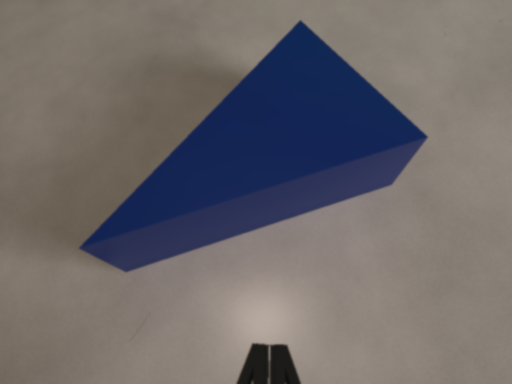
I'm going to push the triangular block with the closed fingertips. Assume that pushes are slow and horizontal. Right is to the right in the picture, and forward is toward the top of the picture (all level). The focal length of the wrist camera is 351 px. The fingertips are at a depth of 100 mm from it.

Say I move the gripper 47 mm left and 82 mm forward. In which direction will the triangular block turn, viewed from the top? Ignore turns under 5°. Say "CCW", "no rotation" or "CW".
CW

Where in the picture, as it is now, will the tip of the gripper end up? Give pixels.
(144, 113)

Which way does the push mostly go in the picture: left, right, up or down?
up

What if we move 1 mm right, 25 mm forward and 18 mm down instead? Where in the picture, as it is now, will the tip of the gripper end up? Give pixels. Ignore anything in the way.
(272, 271)

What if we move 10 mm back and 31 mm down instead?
(270, 378)

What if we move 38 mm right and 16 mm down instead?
(387, 348)
